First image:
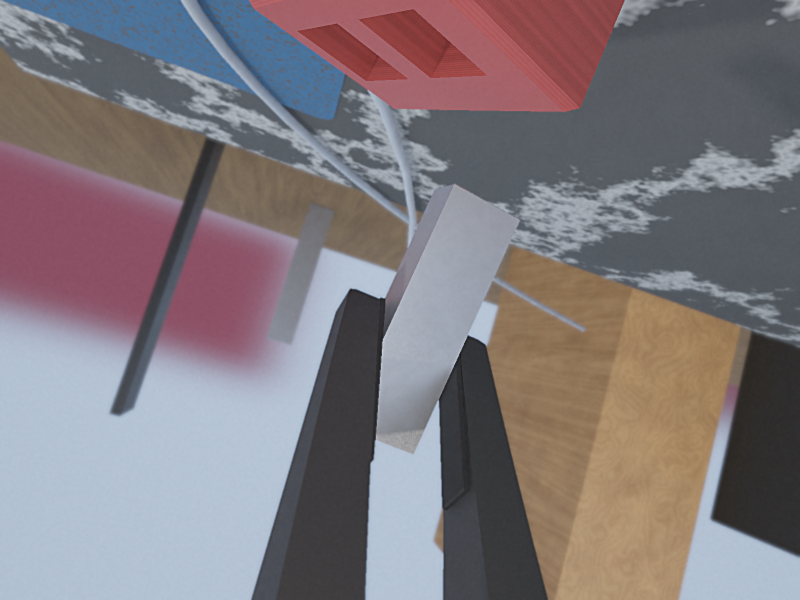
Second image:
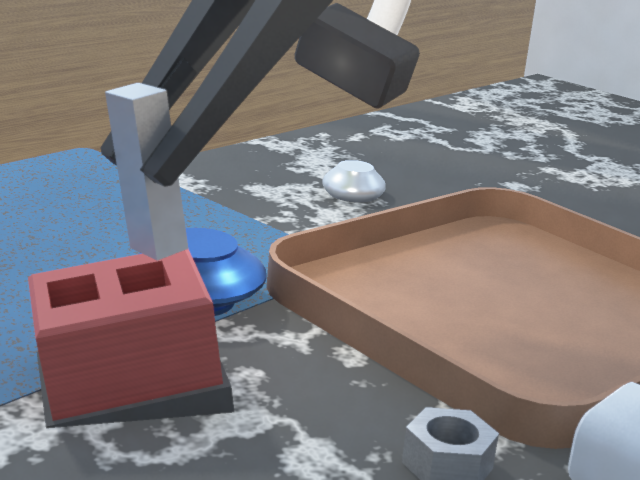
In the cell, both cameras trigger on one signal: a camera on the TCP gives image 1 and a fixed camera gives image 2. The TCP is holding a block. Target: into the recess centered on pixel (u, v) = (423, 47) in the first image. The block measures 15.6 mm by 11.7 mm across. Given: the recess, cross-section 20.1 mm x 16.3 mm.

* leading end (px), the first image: (476, 203)
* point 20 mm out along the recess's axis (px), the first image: (381, 147)
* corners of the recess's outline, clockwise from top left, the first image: (358, 19), (413, 9), (487, 75), (430, 78)
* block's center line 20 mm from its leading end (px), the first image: (436, 292)
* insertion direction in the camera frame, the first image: [0.38, -0.92, 0.00]
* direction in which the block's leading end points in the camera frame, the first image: [0.42, -0.91, 0.03]
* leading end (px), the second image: (159, 248)
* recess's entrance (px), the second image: (143, 277)
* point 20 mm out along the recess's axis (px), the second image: (134, 223)
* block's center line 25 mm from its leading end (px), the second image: (148, 174)
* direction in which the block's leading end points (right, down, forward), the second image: [0.08, 0.92, 0.39]
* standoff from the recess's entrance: 20.4 mm
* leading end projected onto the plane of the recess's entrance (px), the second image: (167, 305)
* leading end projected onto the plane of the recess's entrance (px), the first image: (514, 112)
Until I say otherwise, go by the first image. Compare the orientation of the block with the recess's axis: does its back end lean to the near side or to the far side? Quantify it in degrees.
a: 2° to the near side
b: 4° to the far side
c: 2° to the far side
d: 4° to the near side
a
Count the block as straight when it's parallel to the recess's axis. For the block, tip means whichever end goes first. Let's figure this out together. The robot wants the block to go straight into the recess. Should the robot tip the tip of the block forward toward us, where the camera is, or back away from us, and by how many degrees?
Forward toward us, 2 degrees.
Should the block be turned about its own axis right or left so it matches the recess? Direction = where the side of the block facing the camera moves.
right
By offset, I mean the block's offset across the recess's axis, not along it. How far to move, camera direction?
11.5 mm toward the camera.
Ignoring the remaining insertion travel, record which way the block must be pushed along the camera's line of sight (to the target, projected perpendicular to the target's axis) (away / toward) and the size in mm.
Toward, 11.5 mm
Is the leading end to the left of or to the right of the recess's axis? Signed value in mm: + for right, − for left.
21.3
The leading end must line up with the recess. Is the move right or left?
left
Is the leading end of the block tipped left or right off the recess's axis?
right
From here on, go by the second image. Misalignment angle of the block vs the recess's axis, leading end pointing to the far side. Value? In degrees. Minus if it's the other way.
-3
